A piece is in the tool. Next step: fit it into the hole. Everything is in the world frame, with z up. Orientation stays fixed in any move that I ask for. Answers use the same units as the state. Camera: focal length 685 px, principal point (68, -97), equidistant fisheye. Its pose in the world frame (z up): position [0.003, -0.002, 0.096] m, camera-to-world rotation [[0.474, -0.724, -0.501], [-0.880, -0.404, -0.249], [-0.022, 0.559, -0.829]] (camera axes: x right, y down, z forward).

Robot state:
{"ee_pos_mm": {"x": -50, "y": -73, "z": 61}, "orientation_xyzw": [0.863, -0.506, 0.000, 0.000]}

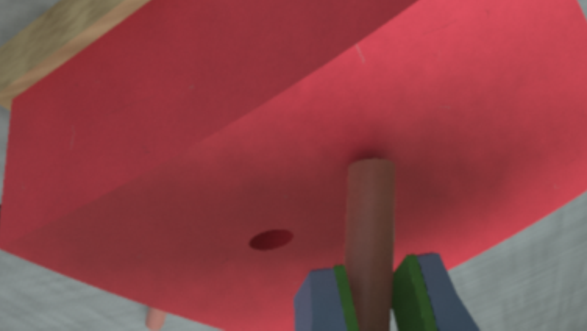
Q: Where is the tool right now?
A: {"x": -50, "y": -73, "z": 61}
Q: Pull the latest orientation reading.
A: [0.863, -0.506, 0.000, 0.000]
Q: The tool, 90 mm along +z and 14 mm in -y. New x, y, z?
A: {"x": -50, "y": -87, "z": 151}
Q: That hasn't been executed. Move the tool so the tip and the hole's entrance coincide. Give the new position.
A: {"x": -74, "y": -75, "z": 60}
